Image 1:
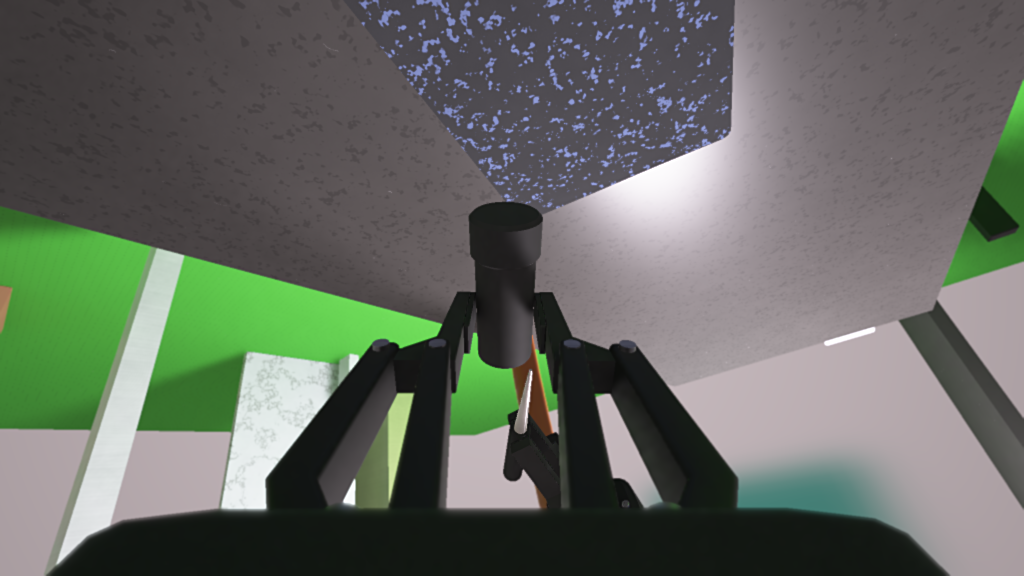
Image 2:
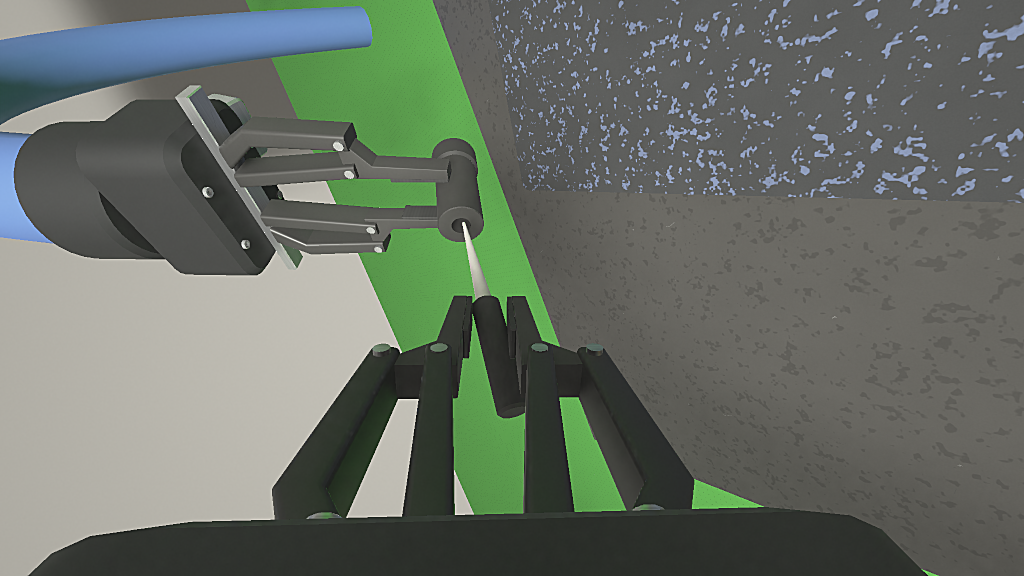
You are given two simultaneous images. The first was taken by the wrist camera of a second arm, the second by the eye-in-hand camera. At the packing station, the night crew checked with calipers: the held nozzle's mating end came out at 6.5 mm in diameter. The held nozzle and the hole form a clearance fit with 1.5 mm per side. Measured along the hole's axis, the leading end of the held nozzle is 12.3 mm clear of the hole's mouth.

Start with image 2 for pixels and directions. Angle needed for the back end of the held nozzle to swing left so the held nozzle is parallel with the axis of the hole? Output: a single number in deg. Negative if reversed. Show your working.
Tip at [463, 223]
50 mm back along its center line: [488, 314]
If it were straight, that would be at [473, 311]
The difference has a component of 14.1 px right
At about 2.68 px/mm, that's 14.1 / 2.68 = 5.3 mm
Its back end leans asin(5.3 / 50) = 6° that way, so its tip points left
Final answer: +6

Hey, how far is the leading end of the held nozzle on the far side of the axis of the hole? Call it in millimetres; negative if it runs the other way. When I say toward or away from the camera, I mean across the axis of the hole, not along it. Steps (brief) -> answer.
Image 2: tip at [463, 223], hole at [461, 225]
Image 1: tip at [530, 370], hole at [504, 351]
Let g be the gap along the axis, d the offset away from image 2's camera, and s the offset to the right in image 2
s ≈ 1.3 mm
In image 2 it looks -0.9 mm out along the axis: 0.65 g + 0.76 d = -0.9
In image 1 it looks 11.7 mm across the axis (right is positive): -1.0 d - 0.04 s = 11.7
Solving: g = 12.4 mm, d = -11.8 mm
Final answer: -11.8

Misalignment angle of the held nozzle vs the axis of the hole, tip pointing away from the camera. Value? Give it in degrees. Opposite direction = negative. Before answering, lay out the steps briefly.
Tip at [463, 223]
50 mm back along its center line: [488, 314]
If it were straight, that would be at [473, 311]
The difference has a component of 5.6 px farther from the camera
At about 1.61 px/mm, that's 5.6 / 1.61 = 3.5 mm
Its back end leans asin(3.5 / 50) = 4° that way, so its tip points closer to the camera
Final answer: -4

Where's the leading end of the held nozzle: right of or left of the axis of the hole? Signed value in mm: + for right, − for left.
+1.3

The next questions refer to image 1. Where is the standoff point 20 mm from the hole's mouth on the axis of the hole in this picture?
[504, 385]

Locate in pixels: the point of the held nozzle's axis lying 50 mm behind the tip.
[519, 434]

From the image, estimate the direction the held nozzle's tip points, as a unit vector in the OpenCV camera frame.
[0.09, -0.79, -0.60]

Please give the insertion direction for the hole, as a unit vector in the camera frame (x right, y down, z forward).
[0.02, -0.85, -0.52]

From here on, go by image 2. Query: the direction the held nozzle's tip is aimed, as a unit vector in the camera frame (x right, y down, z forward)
[-0.25, -0.78, 0.57]

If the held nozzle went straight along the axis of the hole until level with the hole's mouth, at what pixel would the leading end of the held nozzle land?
[461, 206]

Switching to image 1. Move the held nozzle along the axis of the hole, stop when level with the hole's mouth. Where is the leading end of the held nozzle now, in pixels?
[531, 348]

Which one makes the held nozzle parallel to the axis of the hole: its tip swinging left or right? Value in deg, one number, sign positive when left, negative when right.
+4
